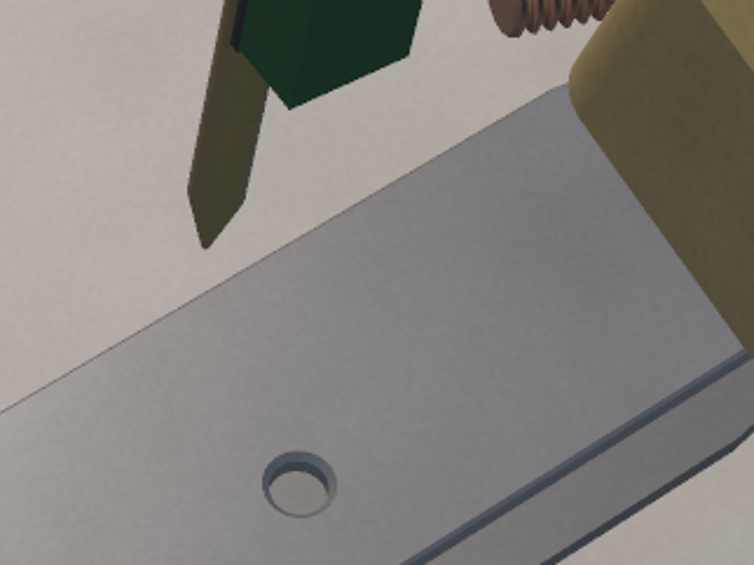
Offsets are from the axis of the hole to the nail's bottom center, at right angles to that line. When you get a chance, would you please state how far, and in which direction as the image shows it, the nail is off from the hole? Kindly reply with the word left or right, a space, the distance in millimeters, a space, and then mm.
left 11.7 mm

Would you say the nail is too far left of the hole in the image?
Yes

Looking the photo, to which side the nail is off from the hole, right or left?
Left

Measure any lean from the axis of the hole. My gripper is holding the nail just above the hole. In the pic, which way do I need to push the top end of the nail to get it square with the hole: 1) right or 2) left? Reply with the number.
2

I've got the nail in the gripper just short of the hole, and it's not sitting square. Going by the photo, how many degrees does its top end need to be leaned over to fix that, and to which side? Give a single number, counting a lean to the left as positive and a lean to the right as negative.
3°

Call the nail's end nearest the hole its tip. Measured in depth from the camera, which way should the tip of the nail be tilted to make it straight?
Away from the camera

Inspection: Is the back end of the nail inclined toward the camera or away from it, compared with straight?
The back end is inclined 6° away from the camera.

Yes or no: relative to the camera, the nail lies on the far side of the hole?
Yes

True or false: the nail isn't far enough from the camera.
False
